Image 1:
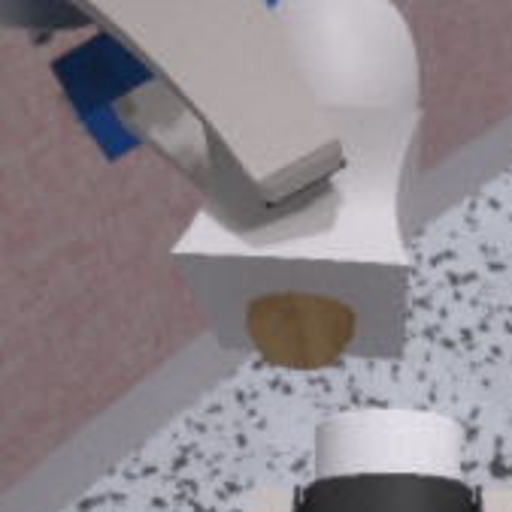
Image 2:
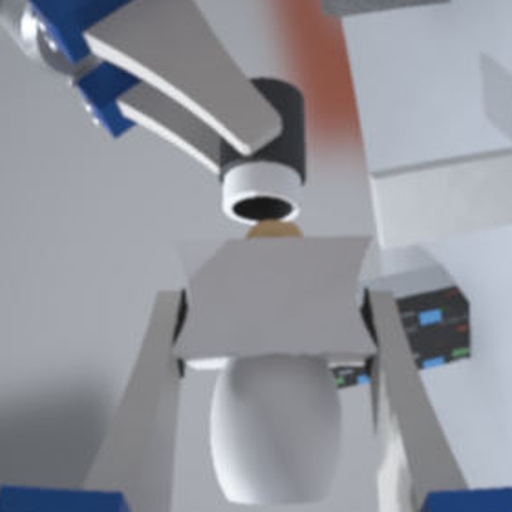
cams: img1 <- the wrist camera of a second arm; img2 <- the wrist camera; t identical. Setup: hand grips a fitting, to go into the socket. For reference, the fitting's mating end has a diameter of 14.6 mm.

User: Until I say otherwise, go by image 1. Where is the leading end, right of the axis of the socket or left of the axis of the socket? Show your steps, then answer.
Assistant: Leading end at (296, 359), socket at (387, 426)
Gap along the axis ≈ 10.0 mm
Pushed straight in, it lands at (295, 432)
Its miss has a component of 92.6 px left
Scale that way ≈ 7.8 px/mm
Offset = 92.6 / 7.8 = 11.9 mm
Answer: Left
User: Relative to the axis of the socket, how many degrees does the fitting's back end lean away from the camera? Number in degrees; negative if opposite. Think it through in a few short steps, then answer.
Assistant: Leading end at (296, 359)
50 mm back along its center line: (333, 52)
If it were straight, that would be at (307, 50)
The difference has a component of 0.4 px farther from the camera
At about 3.69 px/mm, that's 0.4 / 3.69 = 0.1 mm
Its back end leans asin(0.1 / 50) = 0° that way
Answer: 0
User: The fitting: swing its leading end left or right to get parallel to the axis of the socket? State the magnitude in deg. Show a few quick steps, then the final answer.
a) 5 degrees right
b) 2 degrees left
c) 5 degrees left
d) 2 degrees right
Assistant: Leading end at (296, 359)
50 mm back along its center line: (333, 52)
If it were straight, that would be at (307, 50)
The difference has a component of 26.5 px right
At about 6.69 px/mm, that's 26.5 / 6.69 = 4.0 mm
Its back end leans asin(4.0 / 50) = 5° that way, so its leading end points left
Answer: a
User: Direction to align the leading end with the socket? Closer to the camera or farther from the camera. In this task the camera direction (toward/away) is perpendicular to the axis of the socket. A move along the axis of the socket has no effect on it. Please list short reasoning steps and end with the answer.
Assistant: Image 1: leading end at (296, 359), socket at (387, 426)
Image 2: leading end at (274, 227), socket at (262, 209)
Let g be the gap along the axis, d the offset away from image 1's camera, and s the offset to the right in image 1
s ≈ -11.9 mm
In image 1 it looks 9.0 mm out along the axis: 0.97 g - 0.22 d - 0.01 s = 9.0
In image 2 it looks 2.6 mm across the axis (right is positive): 0.99 d + 0.12 s = 2.6
Solving: g = 10.1 mm, d = 4.1 mm
Answer: Closer
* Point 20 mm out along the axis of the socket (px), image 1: (387, 280)
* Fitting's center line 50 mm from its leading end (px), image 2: (277, 469)
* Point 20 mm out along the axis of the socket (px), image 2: (261, 289)
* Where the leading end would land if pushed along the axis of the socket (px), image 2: (274, 185)
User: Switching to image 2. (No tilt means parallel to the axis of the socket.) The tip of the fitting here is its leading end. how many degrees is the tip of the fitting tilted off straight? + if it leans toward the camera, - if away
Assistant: +5°
